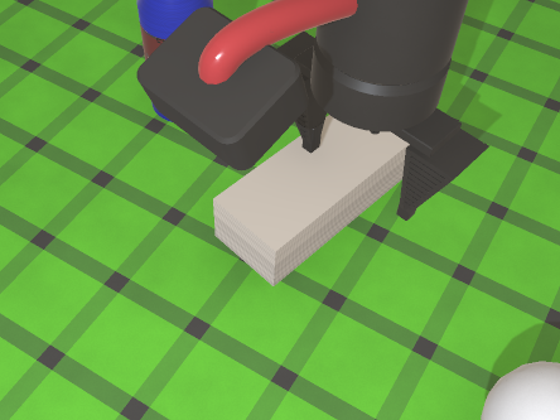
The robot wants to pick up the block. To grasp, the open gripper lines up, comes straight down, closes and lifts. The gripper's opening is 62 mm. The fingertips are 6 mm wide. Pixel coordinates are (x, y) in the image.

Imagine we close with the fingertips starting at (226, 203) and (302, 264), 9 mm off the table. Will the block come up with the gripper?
Yes.
